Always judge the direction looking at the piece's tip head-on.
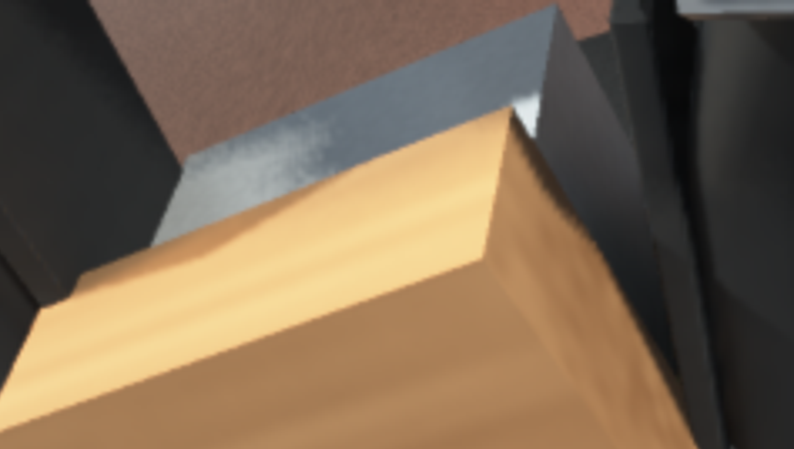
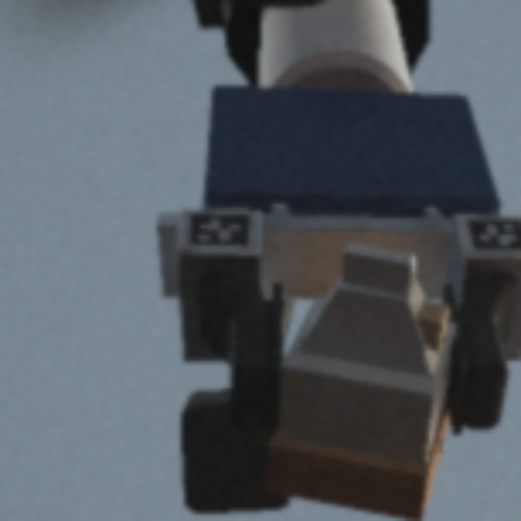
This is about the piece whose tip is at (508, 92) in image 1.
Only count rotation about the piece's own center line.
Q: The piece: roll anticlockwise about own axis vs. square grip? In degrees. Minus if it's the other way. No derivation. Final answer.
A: -17

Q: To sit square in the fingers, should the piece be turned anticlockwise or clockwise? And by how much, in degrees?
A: 17° anticlockwise
